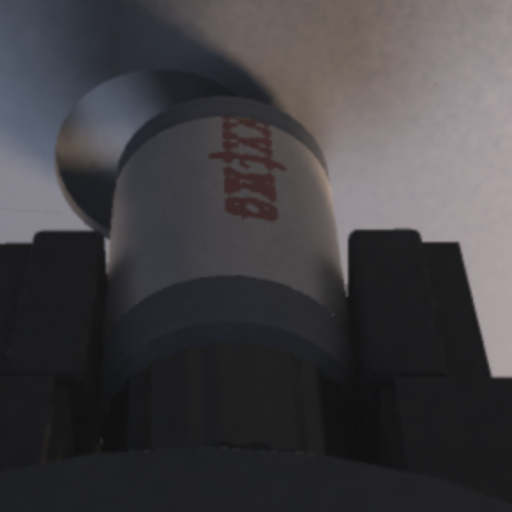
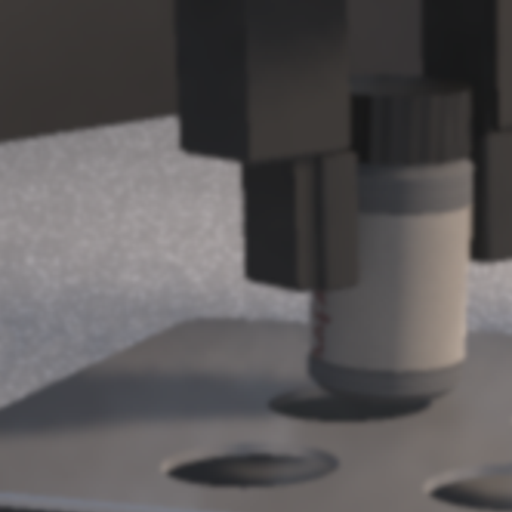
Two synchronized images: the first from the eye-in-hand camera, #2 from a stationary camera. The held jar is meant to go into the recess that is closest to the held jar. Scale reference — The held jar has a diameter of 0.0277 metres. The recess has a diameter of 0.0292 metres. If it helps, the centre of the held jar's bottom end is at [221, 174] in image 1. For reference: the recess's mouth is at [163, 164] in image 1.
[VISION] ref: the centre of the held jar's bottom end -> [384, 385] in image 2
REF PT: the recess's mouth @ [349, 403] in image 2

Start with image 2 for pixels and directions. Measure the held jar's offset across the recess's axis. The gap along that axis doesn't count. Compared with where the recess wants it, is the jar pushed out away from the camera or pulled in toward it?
Pushed out

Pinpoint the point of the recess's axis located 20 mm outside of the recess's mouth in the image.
[346, 293]

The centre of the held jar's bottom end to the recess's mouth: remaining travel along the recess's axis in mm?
2 mm

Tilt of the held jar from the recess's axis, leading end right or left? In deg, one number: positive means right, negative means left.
-3

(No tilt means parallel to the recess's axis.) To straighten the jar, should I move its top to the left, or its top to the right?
Top to the left

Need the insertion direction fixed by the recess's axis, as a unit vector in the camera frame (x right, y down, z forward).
[0.05, 0.98, 0.19]

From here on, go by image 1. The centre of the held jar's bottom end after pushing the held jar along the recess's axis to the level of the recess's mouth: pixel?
[221, 165]

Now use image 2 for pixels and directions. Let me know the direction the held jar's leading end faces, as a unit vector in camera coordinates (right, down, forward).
[-0.01, 0.97, 0.23]

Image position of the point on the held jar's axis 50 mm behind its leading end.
[395, 110]

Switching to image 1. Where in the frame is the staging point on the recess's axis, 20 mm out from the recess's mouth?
[155, 261]

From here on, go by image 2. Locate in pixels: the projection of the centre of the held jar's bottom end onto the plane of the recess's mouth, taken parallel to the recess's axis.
[384, 396]

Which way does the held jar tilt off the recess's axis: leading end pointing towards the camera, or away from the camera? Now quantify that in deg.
away, 2°

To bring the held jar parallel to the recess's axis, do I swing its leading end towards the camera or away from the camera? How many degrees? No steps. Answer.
towards, 2°
